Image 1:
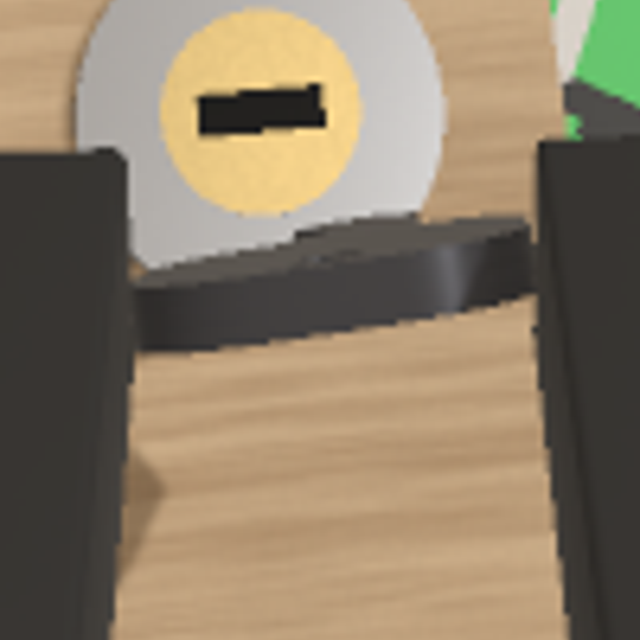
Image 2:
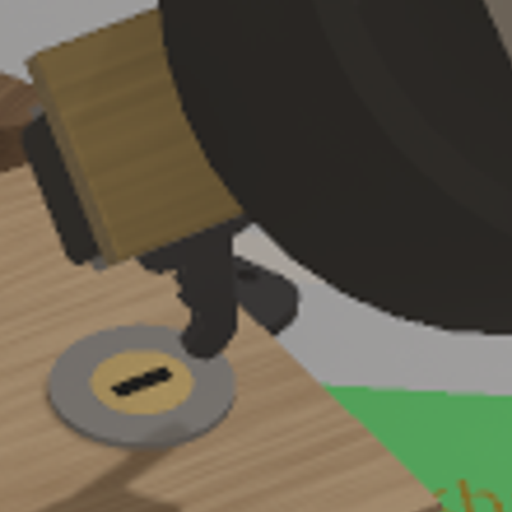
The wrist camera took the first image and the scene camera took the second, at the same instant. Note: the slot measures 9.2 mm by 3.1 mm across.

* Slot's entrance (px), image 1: (261, 110)
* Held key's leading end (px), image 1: (360, 236)
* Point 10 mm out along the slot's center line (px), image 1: (273, 84)
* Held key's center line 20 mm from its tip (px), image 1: (347, 260)
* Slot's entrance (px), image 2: (141, 382)
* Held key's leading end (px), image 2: (209, 351)
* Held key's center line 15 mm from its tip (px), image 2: (204, 283)
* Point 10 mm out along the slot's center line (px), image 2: (141, 325)
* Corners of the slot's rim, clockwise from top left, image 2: (108, 387), (163, 366), (175, 377), (119, 398)
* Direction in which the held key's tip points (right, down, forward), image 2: [0.10, 0.75, 0.66]
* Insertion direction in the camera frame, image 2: [0.03, 0.89, 0.46]
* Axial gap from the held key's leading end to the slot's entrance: 11 mm
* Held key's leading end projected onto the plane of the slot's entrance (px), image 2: (209, 411)
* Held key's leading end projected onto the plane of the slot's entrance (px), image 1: (342, 256)

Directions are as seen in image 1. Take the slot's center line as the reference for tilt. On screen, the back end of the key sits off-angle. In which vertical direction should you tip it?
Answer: Up

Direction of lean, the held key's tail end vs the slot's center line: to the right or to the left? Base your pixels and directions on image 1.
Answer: Left

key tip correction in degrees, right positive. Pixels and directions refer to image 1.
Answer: -9

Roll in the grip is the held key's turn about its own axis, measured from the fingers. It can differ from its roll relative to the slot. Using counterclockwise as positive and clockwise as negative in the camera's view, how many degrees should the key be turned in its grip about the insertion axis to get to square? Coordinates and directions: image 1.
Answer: -7°

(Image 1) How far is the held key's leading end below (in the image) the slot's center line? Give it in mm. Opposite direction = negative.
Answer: 10
